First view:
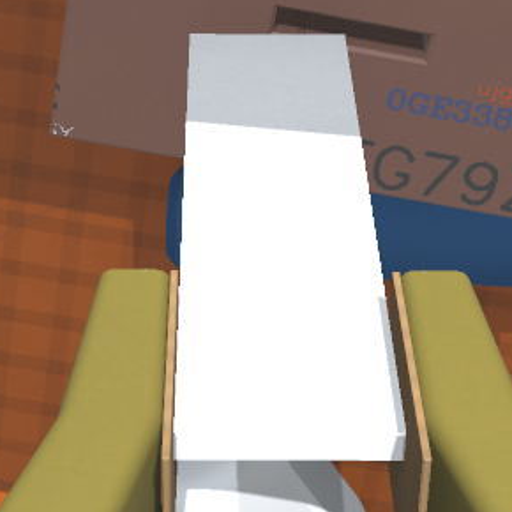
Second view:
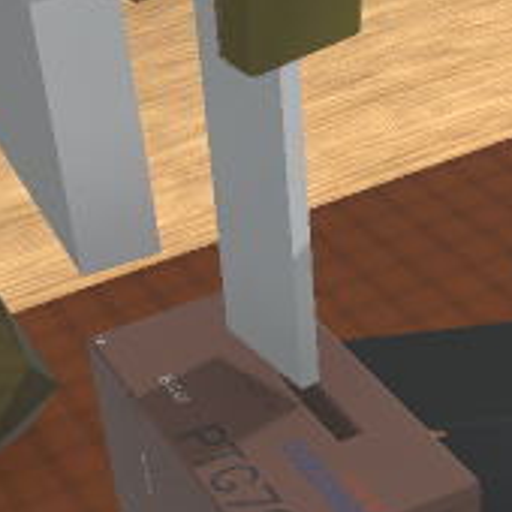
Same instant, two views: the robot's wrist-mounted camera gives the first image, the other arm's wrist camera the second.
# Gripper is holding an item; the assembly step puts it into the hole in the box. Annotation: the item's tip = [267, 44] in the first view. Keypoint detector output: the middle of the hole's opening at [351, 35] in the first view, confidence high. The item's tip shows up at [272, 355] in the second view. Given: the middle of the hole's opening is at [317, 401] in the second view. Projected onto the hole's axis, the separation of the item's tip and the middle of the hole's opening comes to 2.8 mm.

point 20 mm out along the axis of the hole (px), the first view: [352, 118]
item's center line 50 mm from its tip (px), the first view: [281, 306]
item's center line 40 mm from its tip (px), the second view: [251, 102]
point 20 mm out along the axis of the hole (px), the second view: [304, 277]
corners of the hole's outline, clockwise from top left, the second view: [276, 373], [297, 365], [360, 431], [338, 440]
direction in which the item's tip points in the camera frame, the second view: [0.09, 0.76, 0.65]
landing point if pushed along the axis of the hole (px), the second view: [274, 371]
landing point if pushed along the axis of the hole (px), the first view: [268, 33]
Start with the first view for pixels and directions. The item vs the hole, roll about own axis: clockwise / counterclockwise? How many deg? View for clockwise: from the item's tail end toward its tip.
counterclockwise, 9 deg
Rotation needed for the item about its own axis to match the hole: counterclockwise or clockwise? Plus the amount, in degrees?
clockwise, 9 deg
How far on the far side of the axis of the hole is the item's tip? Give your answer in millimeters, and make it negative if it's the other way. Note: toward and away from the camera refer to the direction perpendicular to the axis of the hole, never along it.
0.3
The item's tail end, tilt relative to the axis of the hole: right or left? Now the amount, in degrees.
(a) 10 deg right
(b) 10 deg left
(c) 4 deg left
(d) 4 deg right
d
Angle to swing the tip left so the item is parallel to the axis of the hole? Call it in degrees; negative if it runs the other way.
-4
